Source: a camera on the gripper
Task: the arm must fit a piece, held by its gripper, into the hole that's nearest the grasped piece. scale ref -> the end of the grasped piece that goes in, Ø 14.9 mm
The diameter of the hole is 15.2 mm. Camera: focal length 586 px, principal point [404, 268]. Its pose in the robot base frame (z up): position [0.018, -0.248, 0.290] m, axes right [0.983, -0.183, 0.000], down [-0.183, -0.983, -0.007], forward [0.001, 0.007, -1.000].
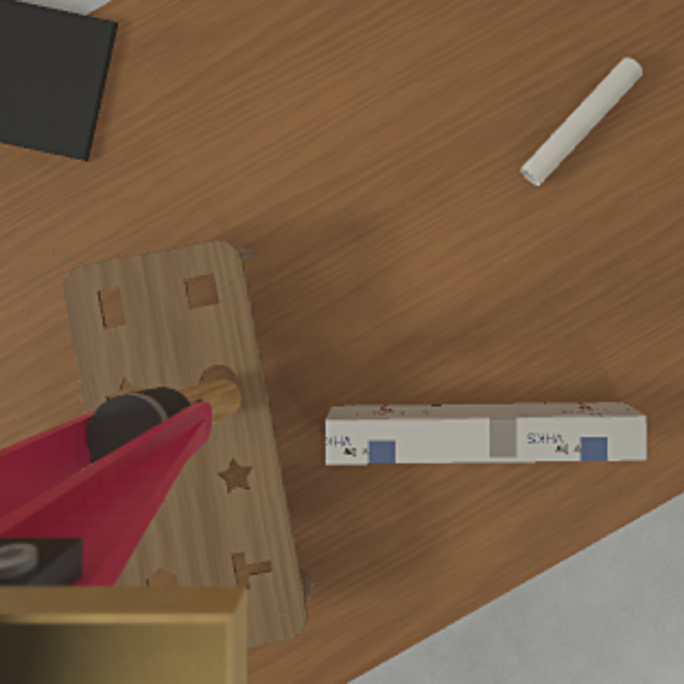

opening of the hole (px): [218, 383]
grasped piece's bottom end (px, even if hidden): [222, 398]
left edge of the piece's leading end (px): [207, 398]
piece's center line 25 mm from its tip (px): [201, 406]
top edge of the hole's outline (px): [218, 364]
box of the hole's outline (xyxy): [199, 364, 237, 402]
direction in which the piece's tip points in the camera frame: [-0.01, 0.11, 0.99]
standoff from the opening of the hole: 0.8 mm
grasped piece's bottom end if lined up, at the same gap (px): [218, 384]
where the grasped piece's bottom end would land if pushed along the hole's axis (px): [223, 397]
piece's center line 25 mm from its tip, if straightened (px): [200, 413]
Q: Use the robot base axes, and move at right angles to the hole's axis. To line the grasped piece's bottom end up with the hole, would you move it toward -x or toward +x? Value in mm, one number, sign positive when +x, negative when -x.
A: -0.8
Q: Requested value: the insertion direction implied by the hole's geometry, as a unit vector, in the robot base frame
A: [0.00, 0.00, -1.00]
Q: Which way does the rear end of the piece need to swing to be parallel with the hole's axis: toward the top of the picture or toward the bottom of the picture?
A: down
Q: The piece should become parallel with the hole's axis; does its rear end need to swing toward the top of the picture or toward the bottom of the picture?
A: down
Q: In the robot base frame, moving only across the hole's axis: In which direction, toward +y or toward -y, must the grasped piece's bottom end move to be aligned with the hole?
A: +y
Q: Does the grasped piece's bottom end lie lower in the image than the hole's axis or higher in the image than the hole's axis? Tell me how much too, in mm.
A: lower, 5.6 mm
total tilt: 6°
